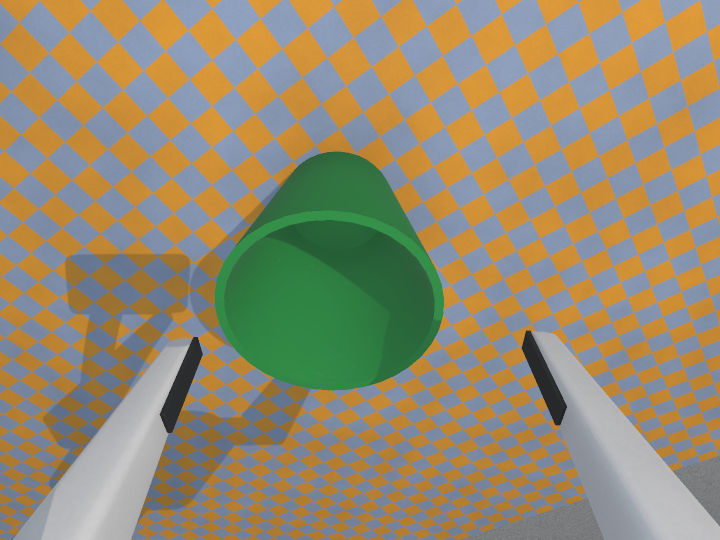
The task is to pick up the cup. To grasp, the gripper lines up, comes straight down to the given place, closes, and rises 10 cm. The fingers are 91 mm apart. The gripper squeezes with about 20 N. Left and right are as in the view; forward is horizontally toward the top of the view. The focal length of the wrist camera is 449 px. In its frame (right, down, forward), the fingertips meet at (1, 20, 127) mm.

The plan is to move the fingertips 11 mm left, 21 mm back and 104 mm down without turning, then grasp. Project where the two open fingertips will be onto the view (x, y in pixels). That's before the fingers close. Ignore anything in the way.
(245, 231) and (428, 227)

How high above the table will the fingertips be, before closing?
28 mm

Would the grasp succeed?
Yes.

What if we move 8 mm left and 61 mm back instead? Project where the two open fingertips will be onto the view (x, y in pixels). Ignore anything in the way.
(210, 471) and (465, 466)

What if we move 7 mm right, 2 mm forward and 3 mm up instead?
(223, 347) and (554, 341)

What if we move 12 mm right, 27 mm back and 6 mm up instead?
(252, 423) and (551, 417)

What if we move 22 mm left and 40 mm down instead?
(171, 266) and (426, 261)
